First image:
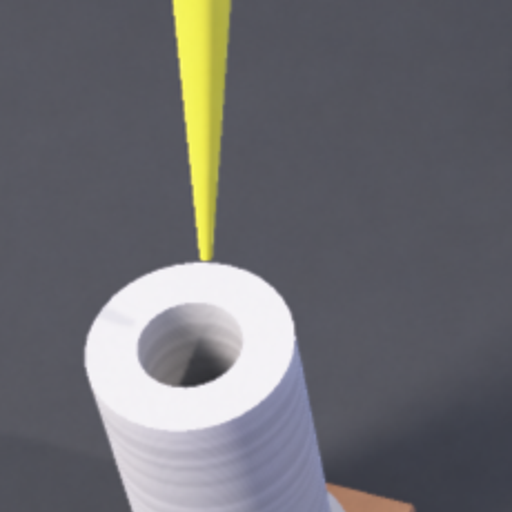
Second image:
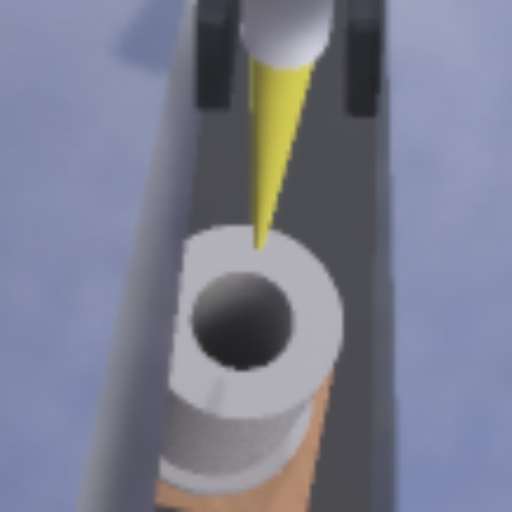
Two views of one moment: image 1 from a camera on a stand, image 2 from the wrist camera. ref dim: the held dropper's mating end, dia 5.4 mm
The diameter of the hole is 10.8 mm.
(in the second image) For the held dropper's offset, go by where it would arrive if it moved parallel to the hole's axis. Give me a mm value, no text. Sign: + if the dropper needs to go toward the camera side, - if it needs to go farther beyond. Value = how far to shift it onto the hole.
3.9
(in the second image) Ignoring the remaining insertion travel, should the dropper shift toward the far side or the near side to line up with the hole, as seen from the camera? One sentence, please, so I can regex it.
It should shift toward the near side.
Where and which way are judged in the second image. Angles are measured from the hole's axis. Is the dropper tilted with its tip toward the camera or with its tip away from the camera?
It's tilted 6° with its tip toward the camera.
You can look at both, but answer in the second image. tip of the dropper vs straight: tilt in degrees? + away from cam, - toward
-6°
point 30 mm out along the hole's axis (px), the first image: (136, 141)
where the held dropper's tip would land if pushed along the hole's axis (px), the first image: (228, 349)
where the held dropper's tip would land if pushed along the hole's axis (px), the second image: (244, 283)
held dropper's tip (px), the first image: (206, 256)
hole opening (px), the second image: (242, 320)
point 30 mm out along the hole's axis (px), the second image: (274, 239)
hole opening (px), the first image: (189, 344)
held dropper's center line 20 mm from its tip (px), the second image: (270, 150)
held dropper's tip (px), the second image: (258, 245)
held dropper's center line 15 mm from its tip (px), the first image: (204, 146)
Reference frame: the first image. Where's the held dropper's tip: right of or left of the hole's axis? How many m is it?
0.0036 m right
